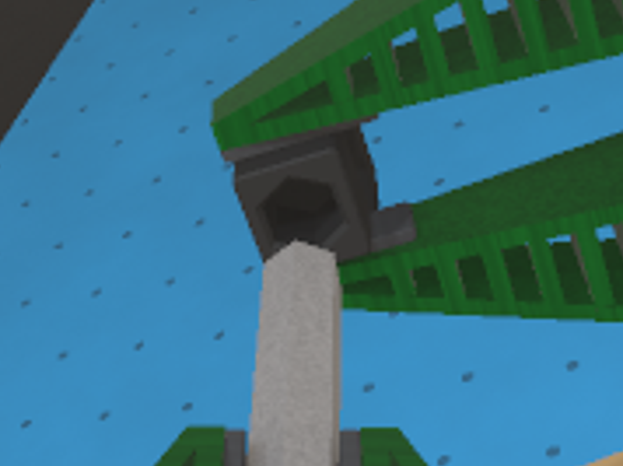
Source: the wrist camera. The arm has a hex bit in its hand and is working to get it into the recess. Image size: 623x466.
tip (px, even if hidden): x=302, y=273
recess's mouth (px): x=302, y=217
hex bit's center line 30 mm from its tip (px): x=296, y=416
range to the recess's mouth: 21.7 cm
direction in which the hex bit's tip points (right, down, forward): [0.02, -0.48, 0.88]
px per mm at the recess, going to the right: 7.7
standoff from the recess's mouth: 15.5 mm
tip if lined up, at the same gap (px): x=302, y=273
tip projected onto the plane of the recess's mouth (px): x=302, y=216
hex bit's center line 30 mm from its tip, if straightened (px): x=302, y=407
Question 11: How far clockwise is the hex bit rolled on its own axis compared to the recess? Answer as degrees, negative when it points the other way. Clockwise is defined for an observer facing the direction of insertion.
8
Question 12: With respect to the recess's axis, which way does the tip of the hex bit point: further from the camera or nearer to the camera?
nearer
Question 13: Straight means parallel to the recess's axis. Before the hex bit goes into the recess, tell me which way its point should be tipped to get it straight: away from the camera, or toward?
Away
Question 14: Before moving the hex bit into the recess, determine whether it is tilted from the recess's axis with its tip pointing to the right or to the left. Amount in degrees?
right, 1°
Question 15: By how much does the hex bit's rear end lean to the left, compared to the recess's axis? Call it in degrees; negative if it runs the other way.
1
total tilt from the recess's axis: 3°
